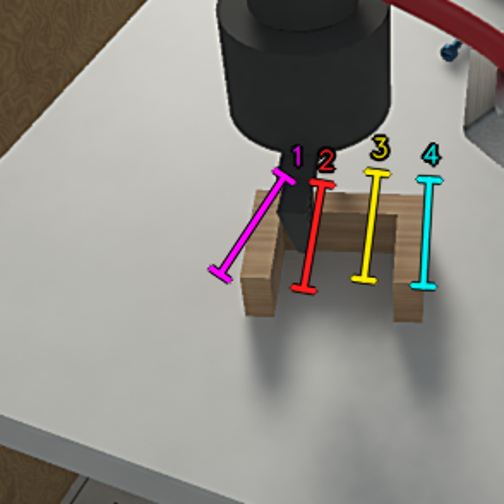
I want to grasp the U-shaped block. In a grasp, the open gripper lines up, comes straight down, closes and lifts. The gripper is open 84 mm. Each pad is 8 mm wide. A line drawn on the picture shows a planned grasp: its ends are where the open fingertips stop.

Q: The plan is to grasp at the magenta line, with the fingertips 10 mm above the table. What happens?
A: It slips out as the fingers close.
